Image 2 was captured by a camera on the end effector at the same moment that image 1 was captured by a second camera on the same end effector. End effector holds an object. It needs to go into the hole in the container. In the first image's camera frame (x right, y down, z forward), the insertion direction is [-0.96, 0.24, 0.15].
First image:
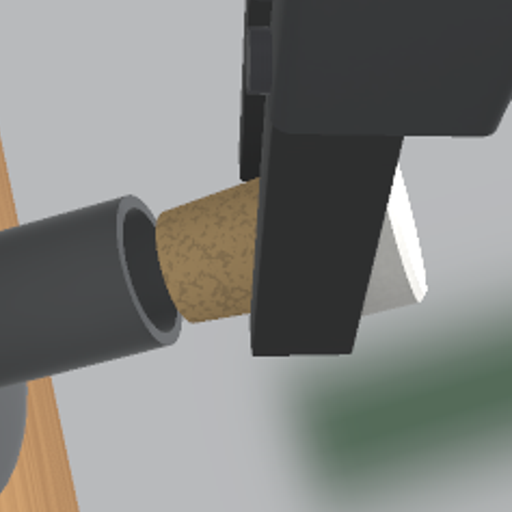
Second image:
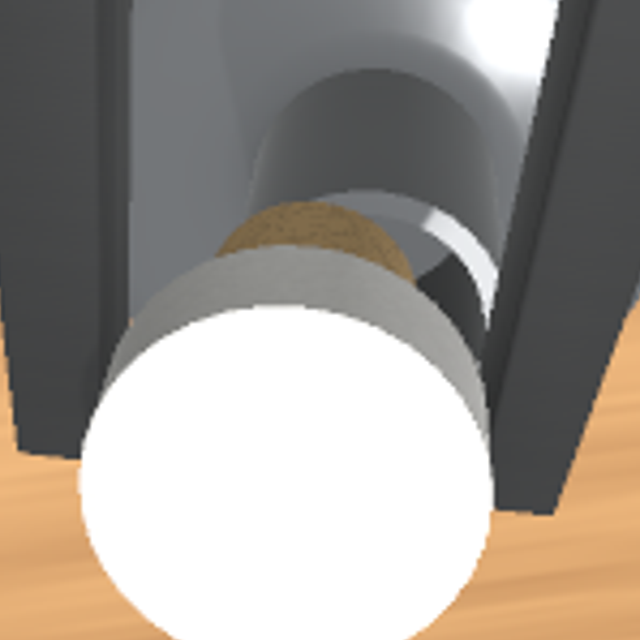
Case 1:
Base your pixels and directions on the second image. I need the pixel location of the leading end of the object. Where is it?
[311, 302]
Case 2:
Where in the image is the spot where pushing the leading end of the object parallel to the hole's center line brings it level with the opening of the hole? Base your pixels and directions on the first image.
[138, 278]
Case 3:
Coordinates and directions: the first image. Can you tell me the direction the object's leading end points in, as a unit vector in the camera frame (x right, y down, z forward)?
[-0.96, 0.24, 0.15]
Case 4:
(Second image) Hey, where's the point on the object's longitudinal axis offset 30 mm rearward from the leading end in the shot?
[286, 492]
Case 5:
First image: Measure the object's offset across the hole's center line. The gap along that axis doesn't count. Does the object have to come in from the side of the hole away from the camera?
No
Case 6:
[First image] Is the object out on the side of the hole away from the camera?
No
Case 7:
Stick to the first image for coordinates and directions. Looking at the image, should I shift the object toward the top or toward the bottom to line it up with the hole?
Shift it toward the top of the image.
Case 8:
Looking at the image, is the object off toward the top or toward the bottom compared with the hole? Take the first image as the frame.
It's off toward the bottom of the image.
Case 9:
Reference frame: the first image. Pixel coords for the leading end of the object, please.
[180, 267]
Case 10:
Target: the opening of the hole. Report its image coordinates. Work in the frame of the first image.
[151, 270]
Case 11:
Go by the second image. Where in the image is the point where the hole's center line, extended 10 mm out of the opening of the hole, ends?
[364, 381]
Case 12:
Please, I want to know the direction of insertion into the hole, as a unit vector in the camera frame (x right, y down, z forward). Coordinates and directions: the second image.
[0.00, -0.51, 0.86]
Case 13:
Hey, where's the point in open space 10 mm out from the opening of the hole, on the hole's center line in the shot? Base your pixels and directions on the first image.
[216, 252]
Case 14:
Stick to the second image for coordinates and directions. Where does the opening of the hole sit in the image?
[367, 326]
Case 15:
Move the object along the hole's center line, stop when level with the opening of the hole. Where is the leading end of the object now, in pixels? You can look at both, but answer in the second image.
[315, 271]
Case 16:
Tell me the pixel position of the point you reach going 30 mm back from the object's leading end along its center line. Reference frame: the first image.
[391, 211]
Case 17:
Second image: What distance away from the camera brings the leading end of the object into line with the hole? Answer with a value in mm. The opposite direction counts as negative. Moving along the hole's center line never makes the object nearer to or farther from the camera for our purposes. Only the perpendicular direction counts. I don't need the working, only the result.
4
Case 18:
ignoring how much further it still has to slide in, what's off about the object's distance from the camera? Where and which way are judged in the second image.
it's too close
